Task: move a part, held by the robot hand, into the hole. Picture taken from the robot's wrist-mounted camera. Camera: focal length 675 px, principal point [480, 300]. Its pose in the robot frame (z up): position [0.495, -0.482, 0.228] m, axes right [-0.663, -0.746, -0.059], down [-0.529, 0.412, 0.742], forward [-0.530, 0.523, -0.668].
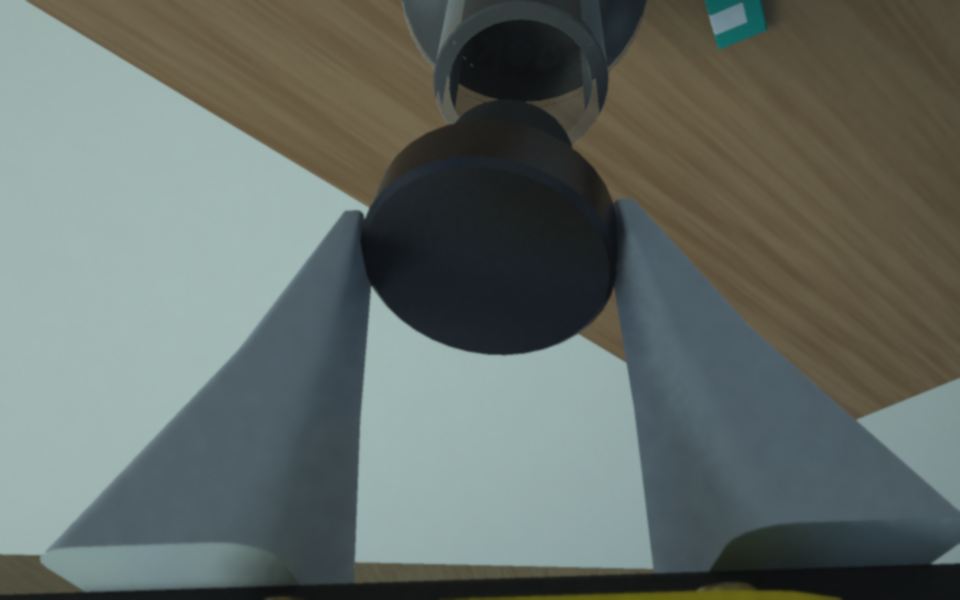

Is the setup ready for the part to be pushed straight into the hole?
Not yet. Swing the part's tail end 5 degrees to the right and 4 degrees away from the viewer, pivoting on its leading end. Shift the part 1.6 mm to the right and 2.9 mm toward the viewer. Then slide it straight in.
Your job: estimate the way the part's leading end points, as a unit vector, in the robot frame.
[-0.11, -0.02, -0.99]
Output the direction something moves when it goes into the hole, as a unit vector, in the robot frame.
[0.00, 0.00, -1.00]
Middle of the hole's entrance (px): [520, 89]
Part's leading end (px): [508, 159]
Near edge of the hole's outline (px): [523, 19]
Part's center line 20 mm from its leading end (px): [494, 227]
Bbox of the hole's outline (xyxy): [449, 19, 591, 148]
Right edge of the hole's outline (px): [591, 91]
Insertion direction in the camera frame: [0.06, -0.74, 0.67]
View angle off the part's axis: 32 degrees
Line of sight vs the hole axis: 31 degrees
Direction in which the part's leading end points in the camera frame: [0.14, -0.69, 0.71]
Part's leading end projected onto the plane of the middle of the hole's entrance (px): [511, 102]
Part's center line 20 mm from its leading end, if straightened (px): [504, 235]
